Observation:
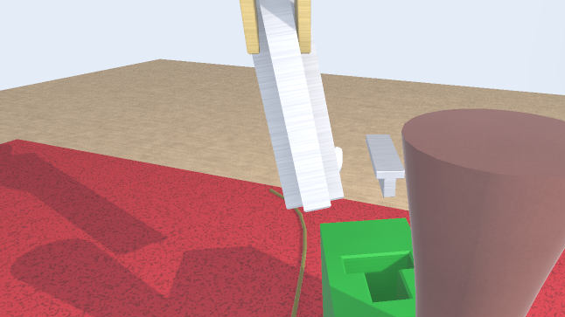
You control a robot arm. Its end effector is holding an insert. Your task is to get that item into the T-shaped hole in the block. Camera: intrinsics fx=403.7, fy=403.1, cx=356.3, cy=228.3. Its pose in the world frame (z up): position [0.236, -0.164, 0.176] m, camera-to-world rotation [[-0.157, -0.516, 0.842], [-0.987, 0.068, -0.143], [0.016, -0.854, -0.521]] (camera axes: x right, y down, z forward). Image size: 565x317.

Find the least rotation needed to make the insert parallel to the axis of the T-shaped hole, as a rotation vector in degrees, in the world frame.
[8, -20, 0]

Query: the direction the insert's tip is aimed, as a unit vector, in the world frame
[-0.34, -0.14, -0.93]

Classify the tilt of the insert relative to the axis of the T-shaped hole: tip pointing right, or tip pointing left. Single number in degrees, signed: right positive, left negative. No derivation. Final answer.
11

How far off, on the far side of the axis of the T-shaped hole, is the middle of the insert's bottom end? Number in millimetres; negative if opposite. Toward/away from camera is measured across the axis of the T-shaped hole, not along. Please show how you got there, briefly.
Tip at (316, 205), T-shaped hole at (383, 275)
Gap along the axis ≈ 20.6 mm
Pushed straight in, it lands at (317, 244)
Its miss has a component of 30.4 px away from the camera
Scale that way ≈ 1.3 px/mm
Offset = 30.4 / 1.3 = 23.4 mm
=> 23.4

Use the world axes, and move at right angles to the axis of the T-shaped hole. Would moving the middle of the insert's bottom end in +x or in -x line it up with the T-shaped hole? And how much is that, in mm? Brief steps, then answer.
Move right ≈ 29.4 mm, along [-0.15, -0.99, 0.00]
Move away from the camera ≈ -23.4 mm, along [0.99, -0.15, 0.00]
x: 29.4 × -0.15 + -23.4 × 0.99 = -27.6 mm
=> 27.6 mm -x

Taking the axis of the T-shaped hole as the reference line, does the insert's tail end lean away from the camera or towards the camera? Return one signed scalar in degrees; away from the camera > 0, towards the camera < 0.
19

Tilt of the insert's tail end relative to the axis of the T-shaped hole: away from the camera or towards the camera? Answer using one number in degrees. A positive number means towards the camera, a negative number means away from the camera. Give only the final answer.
-19

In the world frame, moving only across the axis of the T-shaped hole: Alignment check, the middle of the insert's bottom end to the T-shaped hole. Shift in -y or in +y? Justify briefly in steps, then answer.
Move right ≈ 29.4 mm, along [-0.15, -0.99, 0.00]
Move away from the camera ≈ -23.4 mm, along [0.99, -0.15, 0.00]
y: 29.4 × -0.99 + -23.4 × -0.15 = -25.6 mm
=> -y
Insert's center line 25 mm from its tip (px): (304, 149)
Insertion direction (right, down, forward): [-0.02, 0.85, 0.52]
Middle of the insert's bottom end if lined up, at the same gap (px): (385, 234)
